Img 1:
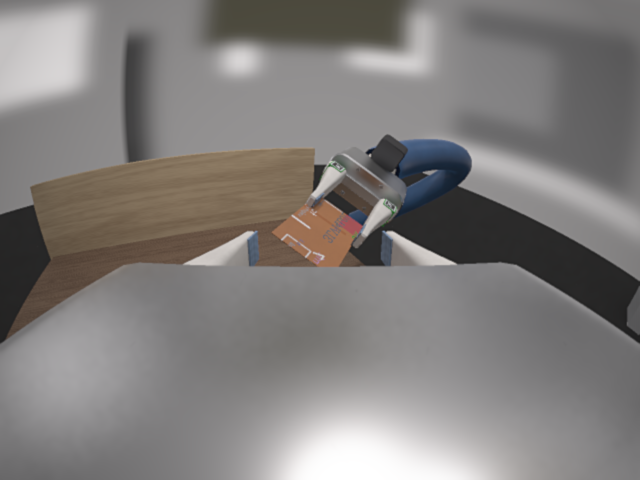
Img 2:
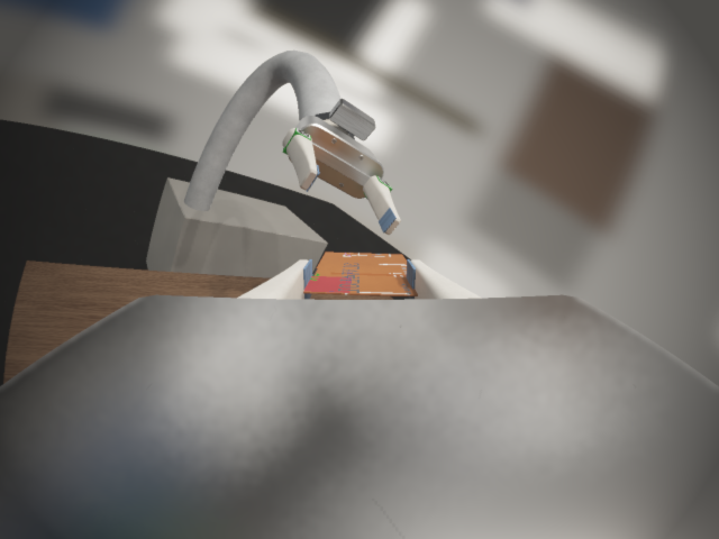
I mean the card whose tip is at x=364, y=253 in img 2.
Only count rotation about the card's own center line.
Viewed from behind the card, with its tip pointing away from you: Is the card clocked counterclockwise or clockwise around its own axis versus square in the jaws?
Clockwise
